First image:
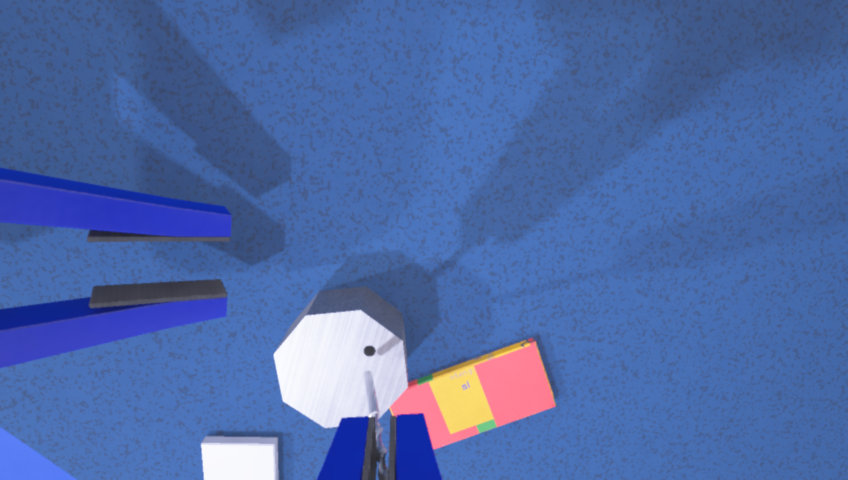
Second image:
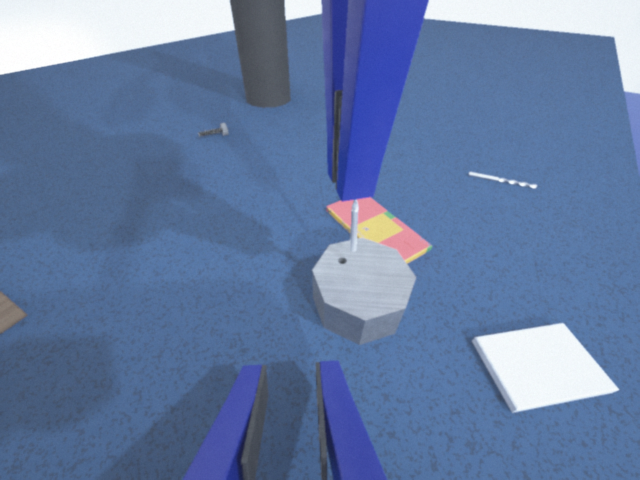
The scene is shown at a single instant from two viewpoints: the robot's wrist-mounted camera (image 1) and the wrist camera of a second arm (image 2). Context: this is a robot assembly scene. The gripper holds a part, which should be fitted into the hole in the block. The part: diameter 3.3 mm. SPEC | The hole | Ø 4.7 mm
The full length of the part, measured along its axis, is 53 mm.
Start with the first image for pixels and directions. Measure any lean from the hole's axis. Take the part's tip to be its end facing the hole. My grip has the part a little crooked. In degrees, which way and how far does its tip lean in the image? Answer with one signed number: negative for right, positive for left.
9.7°
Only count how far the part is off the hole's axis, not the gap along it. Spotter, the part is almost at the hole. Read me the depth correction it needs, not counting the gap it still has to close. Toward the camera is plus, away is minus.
+5 mm
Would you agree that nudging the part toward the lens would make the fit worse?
No
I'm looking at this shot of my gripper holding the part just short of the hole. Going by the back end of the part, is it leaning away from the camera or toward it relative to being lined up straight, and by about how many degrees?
Toward the camera, 1.9°
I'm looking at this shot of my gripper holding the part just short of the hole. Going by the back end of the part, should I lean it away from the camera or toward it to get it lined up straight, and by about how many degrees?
Away from the camera, 1.9°
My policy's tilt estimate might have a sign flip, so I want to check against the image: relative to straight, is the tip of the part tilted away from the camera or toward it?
The tip is tilted away from the camera.
